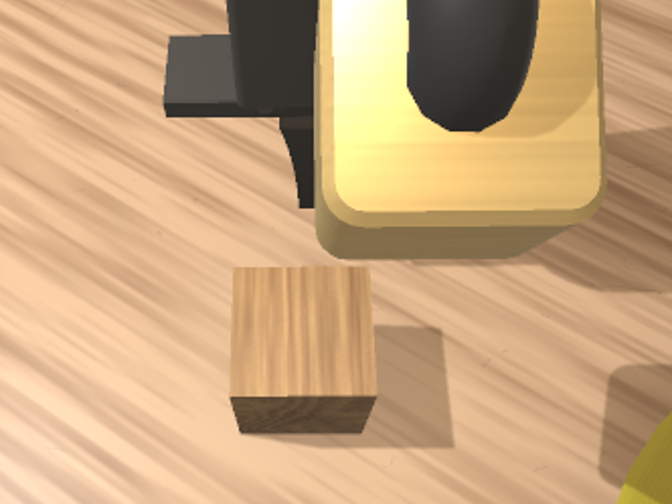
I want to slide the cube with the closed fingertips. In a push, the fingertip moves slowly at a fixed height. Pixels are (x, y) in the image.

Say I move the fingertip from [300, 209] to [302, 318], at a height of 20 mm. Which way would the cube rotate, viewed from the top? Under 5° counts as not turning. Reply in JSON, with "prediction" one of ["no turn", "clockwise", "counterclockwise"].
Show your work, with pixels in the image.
In the image, it goes mostly down.
The center of mass is at [301, 355].
The push's line passes through the center of mass.
Pushing down, through the center of mass, slides it with almost no turn.
Answer: {"prediction": "no turn"}
